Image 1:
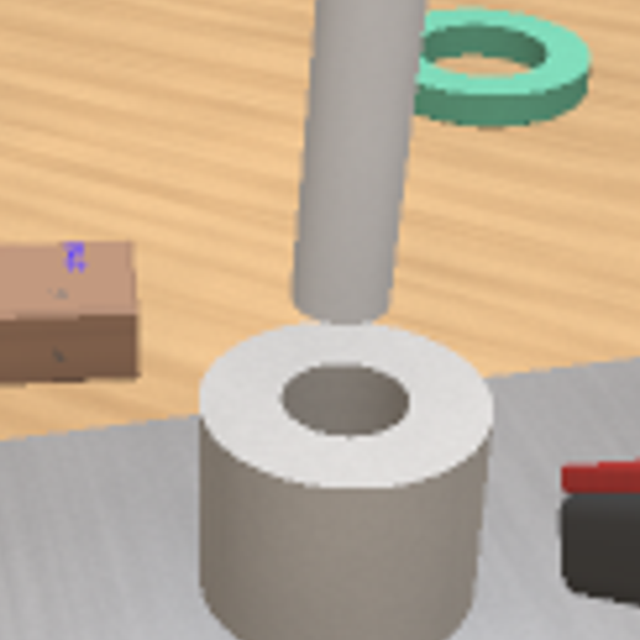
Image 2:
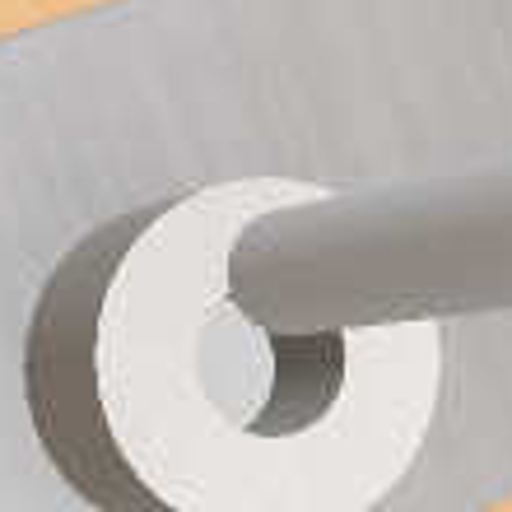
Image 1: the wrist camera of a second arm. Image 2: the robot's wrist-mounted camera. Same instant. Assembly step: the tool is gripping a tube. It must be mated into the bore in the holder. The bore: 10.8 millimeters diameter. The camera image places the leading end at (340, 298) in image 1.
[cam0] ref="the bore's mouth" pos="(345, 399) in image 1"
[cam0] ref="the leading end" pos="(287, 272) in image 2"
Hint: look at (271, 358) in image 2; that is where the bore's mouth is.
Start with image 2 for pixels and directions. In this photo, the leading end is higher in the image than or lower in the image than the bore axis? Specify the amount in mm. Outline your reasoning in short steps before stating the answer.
Leading end at (287, 272), bore at (271, 358)
Gap along the axis ≈ 6.6 mm
Pushed straight in, it lands at (256, 278)
Its miss has a component of 81.2 px toward the top of the picture
Scale that way ≈ 14.67 px/mm
Offset = 81.2 / 14.67 = 5.5 mm
Final answer: 5.5 mm higher
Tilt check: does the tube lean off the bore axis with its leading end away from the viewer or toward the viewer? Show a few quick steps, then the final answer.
If it were straight, the tube would be seen about 19° from end-on
It's seen about 22° from end-on
Its tail end leans 22 - 19 = 3° away from the viewer, so its leading end points toward the viewer
Final answer: Toward
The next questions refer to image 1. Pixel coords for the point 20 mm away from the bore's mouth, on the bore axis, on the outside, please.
(356, 188)
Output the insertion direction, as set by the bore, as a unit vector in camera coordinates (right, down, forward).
[0.00, 0.84, 0.54]
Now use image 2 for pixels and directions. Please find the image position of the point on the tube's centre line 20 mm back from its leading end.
(410, 251)
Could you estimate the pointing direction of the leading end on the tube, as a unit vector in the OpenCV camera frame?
[-0.42, 0.05, 0.90]
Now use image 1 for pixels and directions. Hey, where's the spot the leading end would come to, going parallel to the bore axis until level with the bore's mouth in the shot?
(337, 362)
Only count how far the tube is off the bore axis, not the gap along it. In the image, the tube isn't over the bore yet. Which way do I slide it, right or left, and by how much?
Right, 0.8 mm
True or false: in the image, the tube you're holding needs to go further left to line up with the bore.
False
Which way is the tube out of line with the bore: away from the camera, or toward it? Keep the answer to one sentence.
It is out of line away from the camera.
